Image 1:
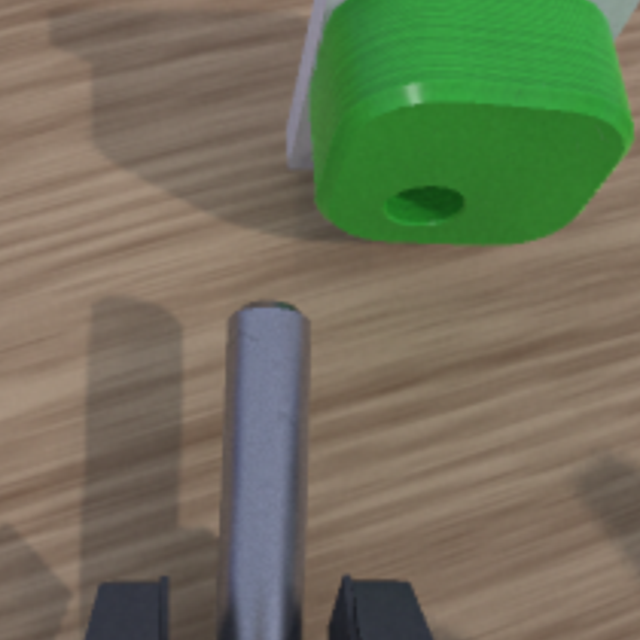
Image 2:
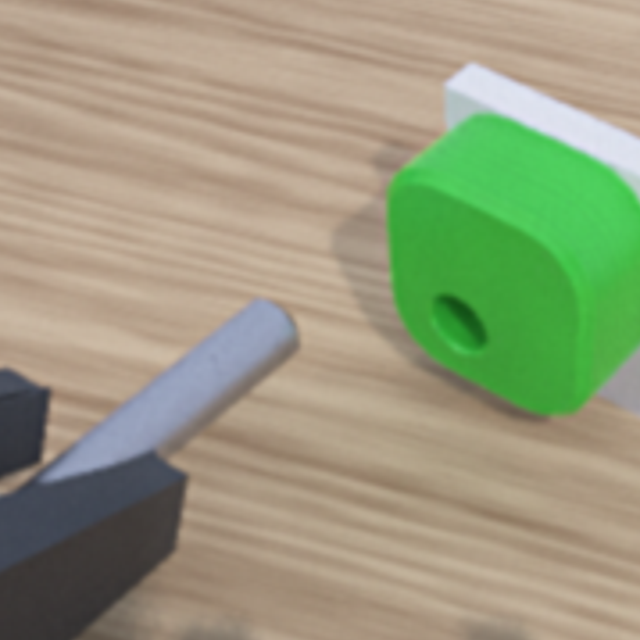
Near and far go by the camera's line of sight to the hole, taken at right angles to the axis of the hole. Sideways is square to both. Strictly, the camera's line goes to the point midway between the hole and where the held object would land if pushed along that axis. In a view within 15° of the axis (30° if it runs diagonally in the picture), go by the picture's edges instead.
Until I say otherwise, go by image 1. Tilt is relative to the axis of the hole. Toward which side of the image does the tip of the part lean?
Right

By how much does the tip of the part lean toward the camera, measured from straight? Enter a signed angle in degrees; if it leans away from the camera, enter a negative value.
2°

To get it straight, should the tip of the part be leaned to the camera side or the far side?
Lean it 2° to the far side.

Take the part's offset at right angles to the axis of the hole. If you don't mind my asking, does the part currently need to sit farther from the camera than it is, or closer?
farther

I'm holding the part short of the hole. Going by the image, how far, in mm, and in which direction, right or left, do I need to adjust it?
20.9 mm, right
